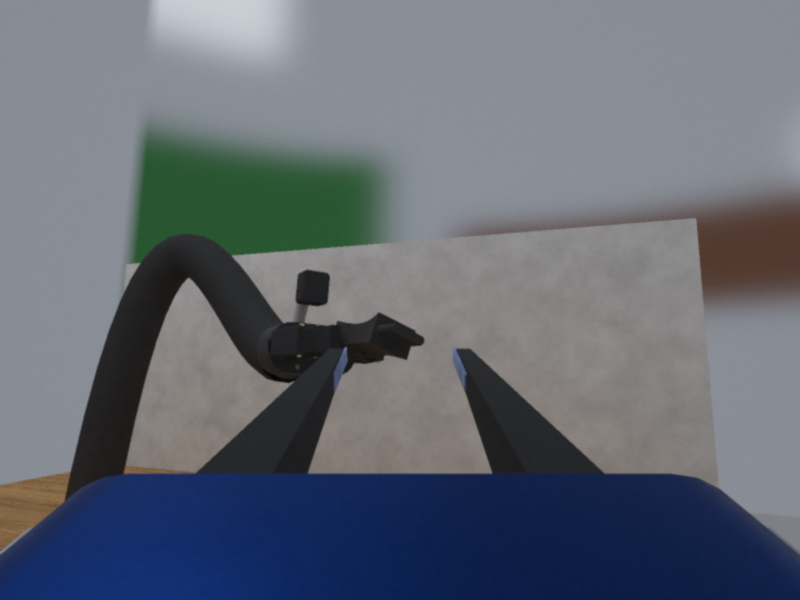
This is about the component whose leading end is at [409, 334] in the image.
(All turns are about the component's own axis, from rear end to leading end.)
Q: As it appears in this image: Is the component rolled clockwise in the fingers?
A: Yes
